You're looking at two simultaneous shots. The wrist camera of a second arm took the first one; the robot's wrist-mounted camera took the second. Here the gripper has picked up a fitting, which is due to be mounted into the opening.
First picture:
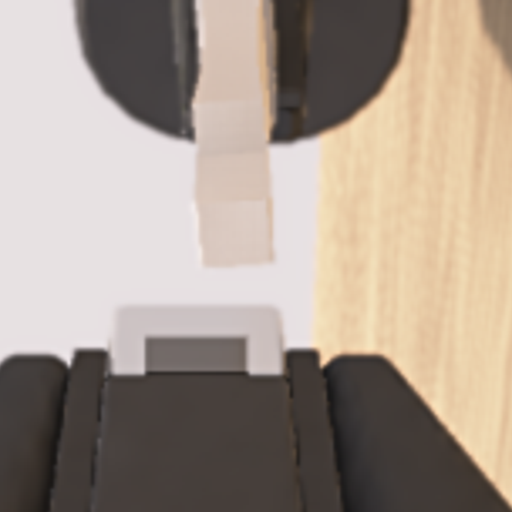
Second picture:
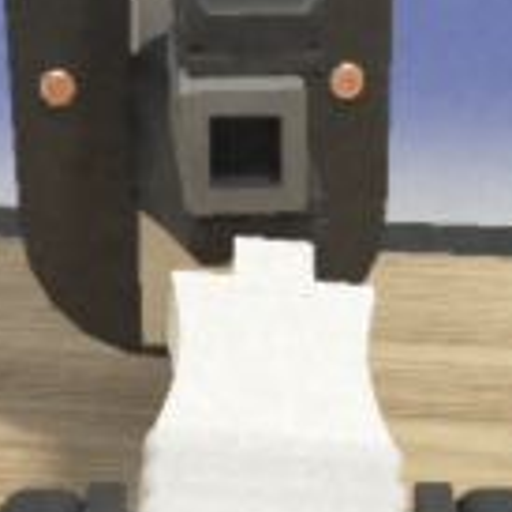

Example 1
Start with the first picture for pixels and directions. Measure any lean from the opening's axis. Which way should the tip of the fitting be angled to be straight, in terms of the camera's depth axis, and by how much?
Toward the camera, 5°
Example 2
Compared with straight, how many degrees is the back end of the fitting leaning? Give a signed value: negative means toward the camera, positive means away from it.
-5°
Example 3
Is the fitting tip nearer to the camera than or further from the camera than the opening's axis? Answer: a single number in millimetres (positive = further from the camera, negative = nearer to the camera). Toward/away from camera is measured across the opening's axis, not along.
0.0
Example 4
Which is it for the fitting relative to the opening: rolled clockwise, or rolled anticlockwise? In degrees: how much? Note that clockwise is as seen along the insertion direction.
5° clockwise
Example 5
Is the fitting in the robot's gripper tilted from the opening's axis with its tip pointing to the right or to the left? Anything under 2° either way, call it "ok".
ok
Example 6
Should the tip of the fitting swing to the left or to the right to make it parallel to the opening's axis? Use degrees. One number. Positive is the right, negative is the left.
+2
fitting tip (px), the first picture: (234, 233)
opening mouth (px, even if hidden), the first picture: (196, 381)
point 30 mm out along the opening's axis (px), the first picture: (196, 220)
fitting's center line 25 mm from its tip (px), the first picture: (235, 111)
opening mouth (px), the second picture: (245, 152)
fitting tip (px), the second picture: (270, 275)
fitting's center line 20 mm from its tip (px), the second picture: (270, 369)
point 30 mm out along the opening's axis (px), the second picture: (275, 251)
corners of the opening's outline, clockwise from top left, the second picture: (209, 116), (281, 115), (281, 187), (210, 189)
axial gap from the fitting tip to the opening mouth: 26.7 mm
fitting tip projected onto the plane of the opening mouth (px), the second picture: (244, 184)
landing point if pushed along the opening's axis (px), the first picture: (241, 379)
